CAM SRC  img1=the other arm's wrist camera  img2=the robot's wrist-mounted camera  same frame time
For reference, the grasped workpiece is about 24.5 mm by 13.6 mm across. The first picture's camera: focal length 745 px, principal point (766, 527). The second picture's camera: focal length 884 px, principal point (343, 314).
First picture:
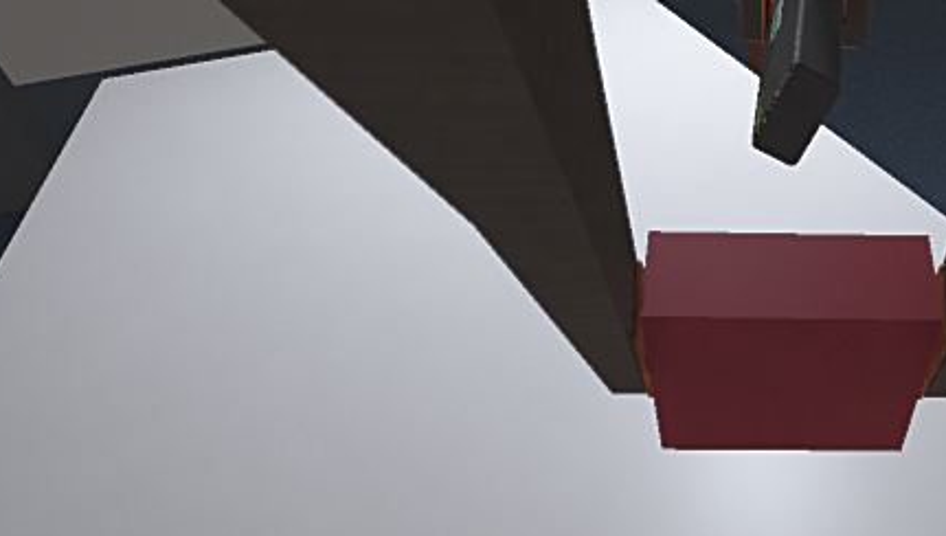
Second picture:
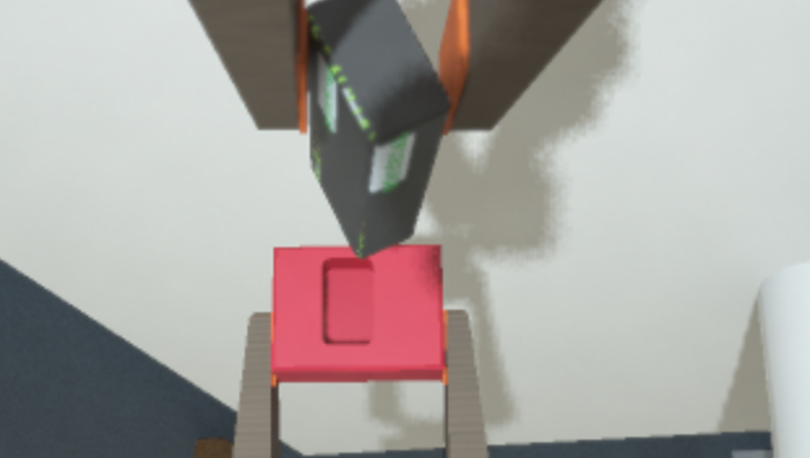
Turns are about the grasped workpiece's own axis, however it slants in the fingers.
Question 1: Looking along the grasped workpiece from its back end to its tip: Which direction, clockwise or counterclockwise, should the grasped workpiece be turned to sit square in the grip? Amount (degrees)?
Clockwise, 25 deg
